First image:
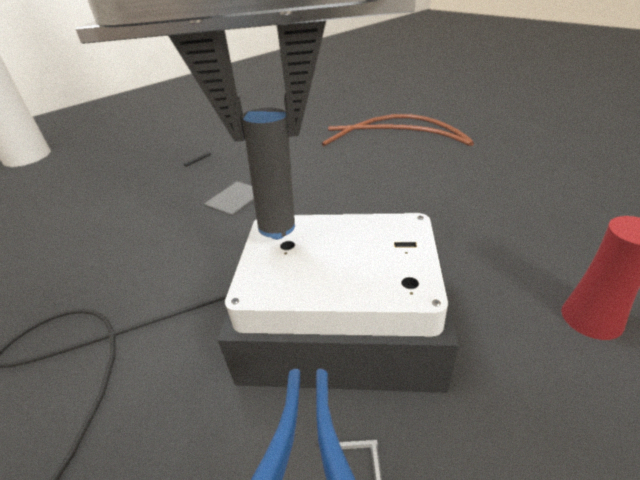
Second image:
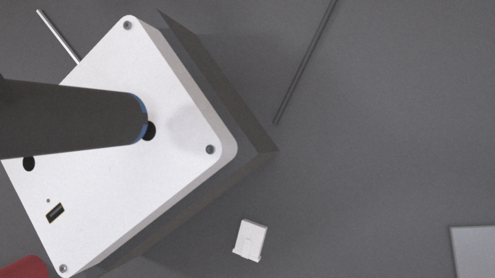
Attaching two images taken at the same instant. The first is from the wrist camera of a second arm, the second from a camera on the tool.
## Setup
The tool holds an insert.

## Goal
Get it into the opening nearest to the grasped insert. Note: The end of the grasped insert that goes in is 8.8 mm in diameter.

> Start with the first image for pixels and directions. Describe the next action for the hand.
Tilt the insert's tail end 4 deg left, pivoting on its tip. Move the insert 5 mm right and 2 mm to the far side. Then guide it straight in.
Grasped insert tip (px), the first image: (277, 235)
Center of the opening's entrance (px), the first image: (287, 245)
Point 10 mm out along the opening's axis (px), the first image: (285, 232)
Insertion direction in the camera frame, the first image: [0.08, 0.78, 0.62]
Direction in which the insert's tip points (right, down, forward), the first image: [0.02, 0.81, 0.59]
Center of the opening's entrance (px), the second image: (147, 130)
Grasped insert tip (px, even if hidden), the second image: (136, 118)
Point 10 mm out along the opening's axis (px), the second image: (132, 130)
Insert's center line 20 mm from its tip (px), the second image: (98, 118)
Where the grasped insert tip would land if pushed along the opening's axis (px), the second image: (150, 120)
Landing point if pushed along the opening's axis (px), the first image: (279, 248)
